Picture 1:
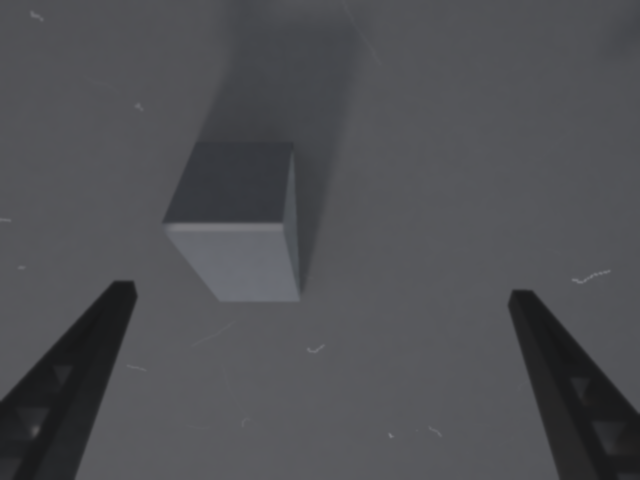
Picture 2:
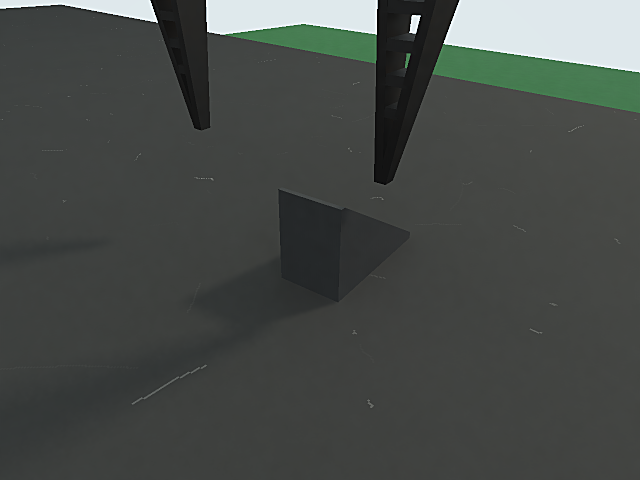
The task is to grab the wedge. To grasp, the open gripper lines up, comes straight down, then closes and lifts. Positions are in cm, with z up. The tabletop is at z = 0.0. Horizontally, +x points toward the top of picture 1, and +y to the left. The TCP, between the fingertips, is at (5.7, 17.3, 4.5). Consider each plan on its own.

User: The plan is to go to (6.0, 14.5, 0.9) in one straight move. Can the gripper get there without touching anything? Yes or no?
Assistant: No

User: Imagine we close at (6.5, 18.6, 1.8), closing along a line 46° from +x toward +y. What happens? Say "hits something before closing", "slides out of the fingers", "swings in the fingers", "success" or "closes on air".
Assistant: slides out of the fingers

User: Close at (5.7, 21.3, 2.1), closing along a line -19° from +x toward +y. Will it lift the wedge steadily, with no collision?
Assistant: No
